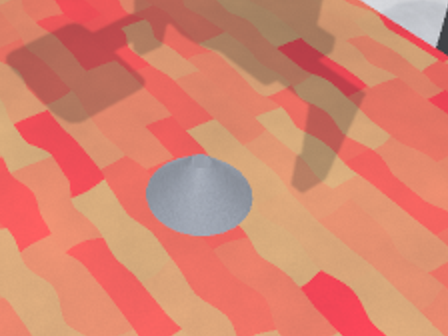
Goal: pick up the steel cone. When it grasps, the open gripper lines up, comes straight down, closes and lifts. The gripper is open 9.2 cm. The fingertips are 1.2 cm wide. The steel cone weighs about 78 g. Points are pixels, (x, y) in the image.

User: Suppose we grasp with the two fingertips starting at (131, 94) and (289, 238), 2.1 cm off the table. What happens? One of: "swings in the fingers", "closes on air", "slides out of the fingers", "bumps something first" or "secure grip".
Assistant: closes on air
